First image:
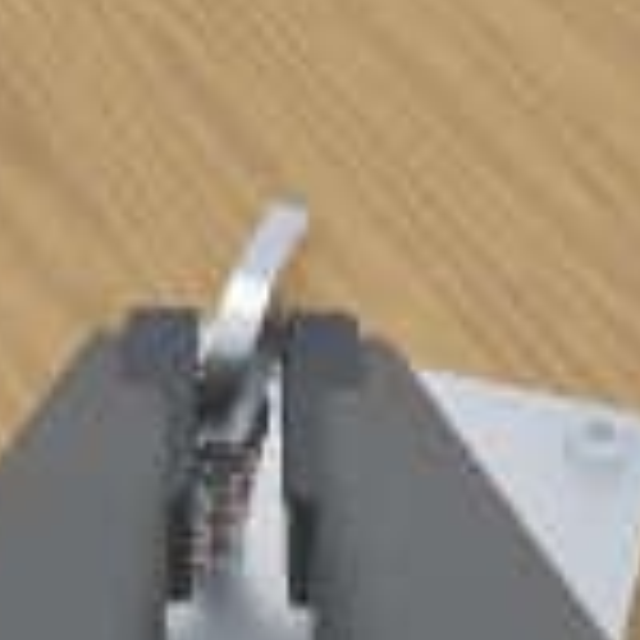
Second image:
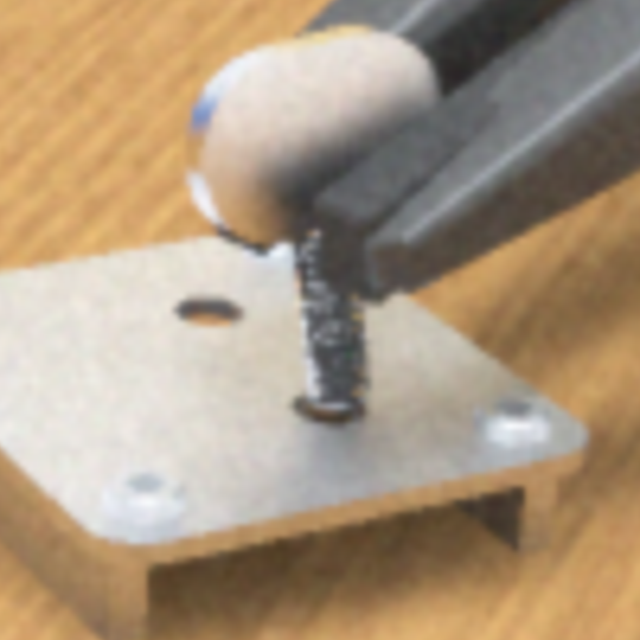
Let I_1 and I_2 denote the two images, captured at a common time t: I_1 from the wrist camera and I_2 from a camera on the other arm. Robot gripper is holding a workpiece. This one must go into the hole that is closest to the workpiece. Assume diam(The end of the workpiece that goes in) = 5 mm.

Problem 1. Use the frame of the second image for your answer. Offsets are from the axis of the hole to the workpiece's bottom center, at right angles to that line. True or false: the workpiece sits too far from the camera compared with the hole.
True
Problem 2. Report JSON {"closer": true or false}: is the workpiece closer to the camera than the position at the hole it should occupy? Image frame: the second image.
{"closer": false}
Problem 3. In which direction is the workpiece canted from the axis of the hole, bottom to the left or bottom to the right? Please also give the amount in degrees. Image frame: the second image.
right, 9 degrees
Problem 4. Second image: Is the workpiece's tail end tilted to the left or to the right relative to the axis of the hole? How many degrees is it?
left, 9 degrees
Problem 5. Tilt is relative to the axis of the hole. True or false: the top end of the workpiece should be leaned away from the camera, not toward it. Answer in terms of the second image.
False
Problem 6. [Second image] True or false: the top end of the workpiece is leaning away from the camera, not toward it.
True
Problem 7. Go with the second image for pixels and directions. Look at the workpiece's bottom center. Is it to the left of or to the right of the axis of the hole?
right
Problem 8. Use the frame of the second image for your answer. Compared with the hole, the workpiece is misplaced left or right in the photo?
Right
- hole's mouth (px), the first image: [208, 541]
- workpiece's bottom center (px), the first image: [209, 547]
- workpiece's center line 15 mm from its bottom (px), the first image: [243, 392]
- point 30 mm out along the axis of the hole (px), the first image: [216, 229]
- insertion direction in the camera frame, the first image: [-0.02, 0.77, 0.64]
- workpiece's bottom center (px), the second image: [340, 397]
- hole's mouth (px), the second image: [329, 407]
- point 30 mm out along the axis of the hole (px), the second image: [357, 36]
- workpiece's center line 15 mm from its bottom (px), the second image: [321, 214]
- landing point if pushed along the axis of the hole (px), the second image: [339, 403]
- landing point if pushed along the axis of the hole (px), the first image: [209, 552]
